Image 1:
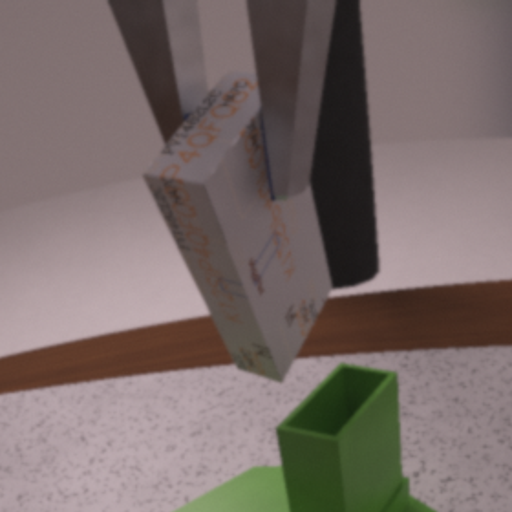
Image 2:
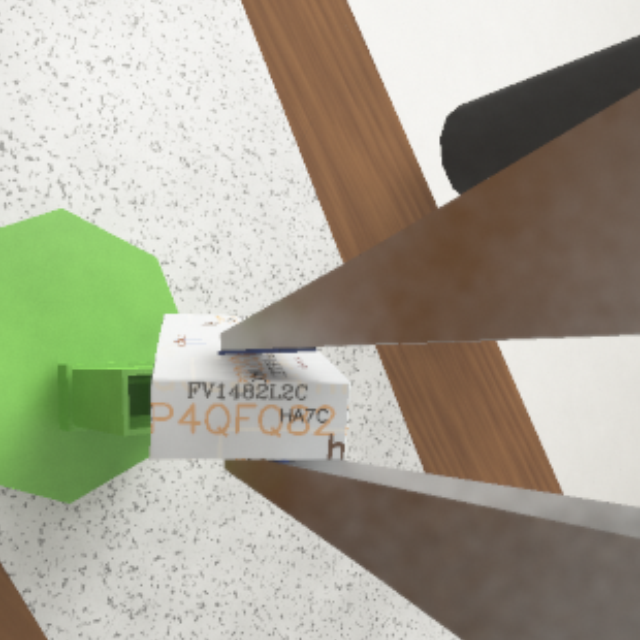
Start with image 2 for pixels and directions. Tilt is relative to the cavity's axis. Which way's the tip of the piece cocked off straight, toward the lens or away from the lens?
Away
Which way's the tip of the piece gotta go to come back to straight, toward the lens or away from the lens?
Toward
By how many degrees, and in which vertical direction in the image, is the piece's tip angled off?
13° up
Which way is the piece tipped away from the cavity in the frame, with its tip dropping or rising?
rising
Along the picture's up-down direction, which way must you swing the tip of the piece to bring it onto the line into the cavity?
Downward
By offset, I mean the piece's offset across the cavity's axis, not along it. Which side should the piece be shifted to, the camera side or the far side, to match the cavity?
The camera side, 3.5 mm.
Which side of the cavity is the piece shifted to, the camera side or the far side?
The far side, 3.5 mm.
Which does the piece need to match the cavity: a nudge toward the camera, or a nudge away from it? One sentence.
It needs a nudge toward the camera.
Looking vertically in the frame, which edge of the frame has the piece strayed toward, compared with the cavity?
The top edge
